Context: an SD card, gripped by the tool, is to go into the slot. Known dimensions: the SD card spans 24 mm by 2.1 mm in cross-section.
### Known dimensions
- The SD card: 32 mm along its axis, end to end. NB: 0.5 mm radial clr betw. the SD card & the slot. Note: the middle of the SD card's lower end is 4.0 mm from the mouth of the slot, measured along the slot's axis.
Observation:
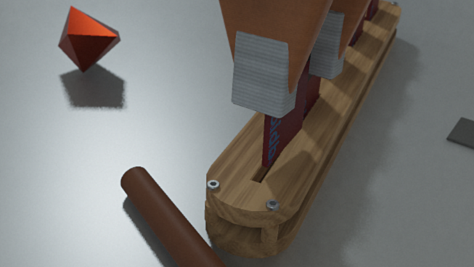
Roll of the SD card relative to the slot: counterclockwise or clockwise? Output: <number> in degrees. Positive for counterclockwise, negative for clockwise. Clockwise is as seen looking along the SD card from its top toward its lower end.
-8

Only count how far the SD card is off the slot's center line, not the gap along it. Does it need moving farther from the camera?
No.

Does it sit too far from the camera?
Yes.

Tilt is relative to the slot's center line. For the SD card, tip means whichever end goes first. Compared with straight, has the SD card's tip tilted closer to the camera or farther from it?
Farther from the camera.

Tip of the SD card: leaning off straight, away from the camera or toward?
Away

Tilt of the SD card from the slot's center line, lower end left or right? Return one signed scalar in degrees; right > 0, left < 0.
1

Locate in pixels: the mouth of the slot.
(270, 160)

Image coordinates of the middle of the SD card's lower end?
(282, 146)

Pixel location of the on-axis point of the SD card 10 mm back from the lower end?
(284, 122)

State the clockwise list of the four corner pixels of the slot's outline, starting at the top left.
(279, 140), (287, 142), (260, 182), (251, 179)

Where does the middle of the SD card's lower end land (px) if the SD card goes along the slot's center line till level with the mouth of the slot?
(281, 156)

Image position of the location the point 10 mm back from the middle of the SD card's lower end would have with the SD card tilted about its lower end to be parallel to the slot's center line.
(285, 120)

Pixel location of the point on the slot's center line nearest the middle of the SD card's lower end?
(271, 150)

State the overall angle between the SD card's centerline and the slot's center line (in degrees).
7
